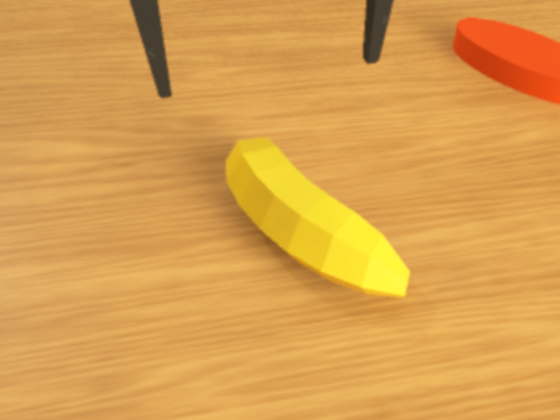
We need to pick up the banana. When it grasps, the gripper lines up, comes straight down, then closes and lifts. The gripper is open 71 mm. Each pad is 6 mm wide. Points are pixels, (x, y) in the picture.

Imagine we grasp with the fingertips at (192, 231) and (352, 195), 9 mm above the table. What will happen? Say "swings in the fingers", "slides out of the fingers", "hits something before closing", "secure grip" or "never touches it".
secure grip
